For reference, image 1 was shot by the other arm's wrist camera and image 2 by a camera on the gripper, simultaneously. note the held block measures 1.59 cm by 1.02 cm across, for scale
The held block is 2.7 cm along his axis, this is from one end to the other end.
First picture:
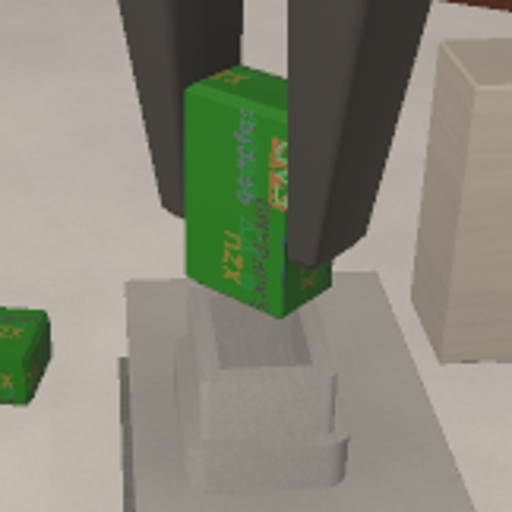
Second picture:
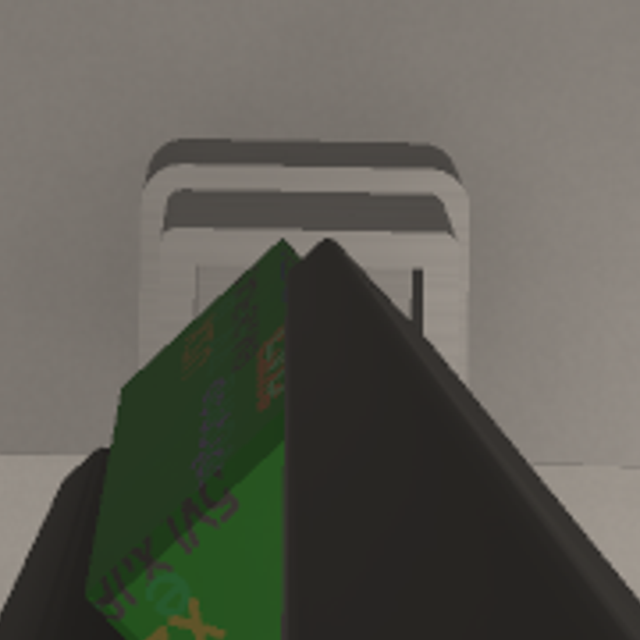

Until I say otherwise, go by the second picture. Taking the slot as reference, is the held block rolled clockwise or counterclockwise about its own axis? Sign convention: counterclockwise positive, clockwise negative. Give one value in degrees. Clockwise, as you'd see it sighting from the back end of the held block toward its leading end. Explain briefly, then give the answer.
Across its leading end, its midline runs from (179, 424) to (320, 293)
Matched to the slot, that would run from (154, 356) to (345, 360)
So it's rolled about 44° counterclockwise
=> 44

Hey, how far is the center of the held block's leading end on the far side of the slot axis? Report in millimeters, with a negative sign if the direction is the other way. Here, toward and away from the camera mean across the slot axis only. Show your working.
The second picture: leading end at (249, 358), slot at (308, 343)
The first picture: leading end at (257, 287), slot at (258, 329)
Let g be the gap along the axis, d the offset away from the second picture's camera, and s the offset to the right in the second picture
s ≈ -4.3 mm
In the second picture it looks 0.7 mm out along the axis: 0.39 g + 0.92 d + 0.04 s = 0.7
In the first picture it looks 5.3 mm out along the axis: 0.84 g - 0.11 d - 0.53 s = 5.3
Solving: g = 3.5 mm, d = -0.5 mm
=> -0.5

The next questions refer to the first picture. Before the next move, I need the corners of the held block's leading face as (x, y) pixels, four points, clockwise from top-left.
(196, 281), (236, 258), (320, 294), (280, 319)

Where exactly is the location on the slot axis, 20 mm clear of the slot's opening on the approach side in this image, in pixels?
(263, 187)

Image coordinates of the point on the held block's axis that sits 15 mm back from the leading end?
(260, 182)

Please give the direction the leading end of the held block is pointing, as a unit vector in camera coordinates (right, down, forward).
[0.00, 0.85, 0.53]

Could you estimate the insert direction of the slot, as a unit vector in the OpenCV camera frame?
[0.00, 0.85, 0.53]

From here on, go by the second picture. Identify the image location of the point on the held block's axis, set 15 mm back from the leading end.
(250, 462)

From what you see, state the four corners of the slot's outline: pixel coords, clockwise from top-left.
(195, 264), (423, 268), (420, 422), (192, 417)

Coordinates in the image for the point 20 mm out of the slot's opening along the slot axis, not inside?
(320, 480)

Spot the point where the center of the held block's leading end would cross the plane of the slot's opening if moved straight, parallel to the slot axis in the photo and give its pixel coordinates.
(249, 337)

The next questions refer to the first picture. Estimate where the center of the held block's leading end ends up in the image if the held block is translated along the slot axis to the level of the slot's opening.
(256, 311)

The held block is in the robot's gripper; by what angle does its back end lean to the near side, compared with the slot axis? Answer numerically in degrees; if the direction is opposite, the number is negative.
0
